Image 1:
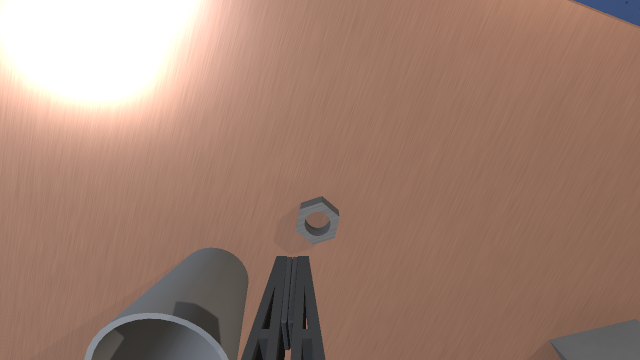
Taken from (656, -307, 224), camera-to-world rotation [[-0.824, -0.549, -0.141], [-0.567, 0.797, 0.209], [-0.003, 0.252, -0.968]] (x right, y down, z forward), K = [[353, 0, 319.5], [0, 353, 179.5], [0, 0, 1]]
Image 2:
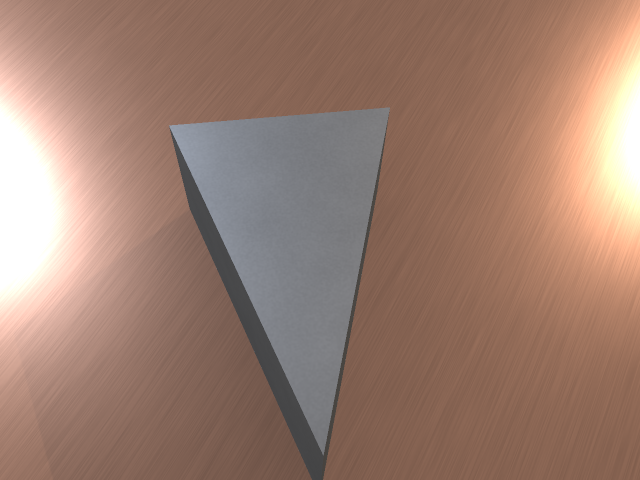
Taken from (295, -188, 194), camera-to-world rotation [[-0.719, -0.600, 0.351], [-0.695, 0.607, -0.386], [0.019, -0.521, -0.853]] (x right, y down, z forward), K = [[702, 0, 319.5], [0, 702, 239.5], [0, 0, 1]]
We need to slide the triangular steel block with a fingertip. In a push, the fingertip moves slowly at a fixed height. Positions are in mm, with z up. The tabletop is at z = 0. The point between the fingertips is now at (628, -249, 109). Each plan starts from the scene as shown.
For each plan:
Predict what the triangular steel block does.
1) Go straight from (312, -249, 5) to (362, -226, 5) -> It slides, and turns clockwise by about 45° (seen from above).
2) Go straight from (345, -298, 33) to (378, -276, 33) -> It slides, and turns counterclockwise by about 20° (seen from above).
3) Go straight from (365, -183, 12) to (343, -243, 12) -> It slides, and turns counterclockwise by about 25° (seen from above).
